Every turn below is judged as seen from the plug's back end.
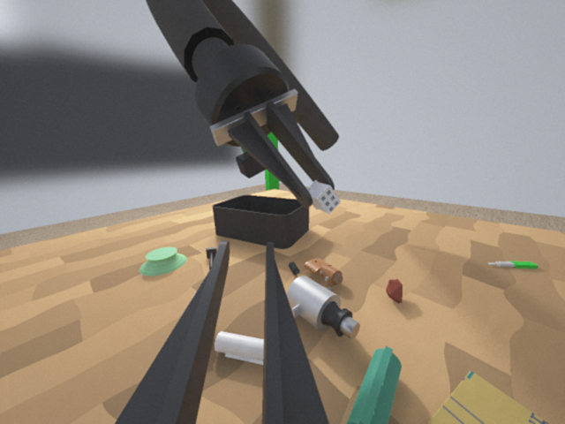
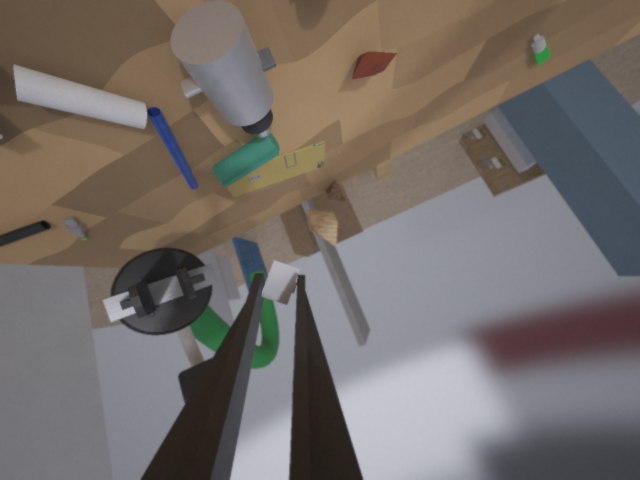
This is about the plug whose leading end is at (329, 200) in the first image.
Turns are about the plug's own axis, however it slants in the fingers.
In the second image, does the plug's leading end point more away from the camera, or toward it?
away

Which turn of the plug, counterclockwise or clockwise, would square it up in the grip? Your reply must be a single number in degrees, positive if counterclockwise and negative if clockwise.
+16
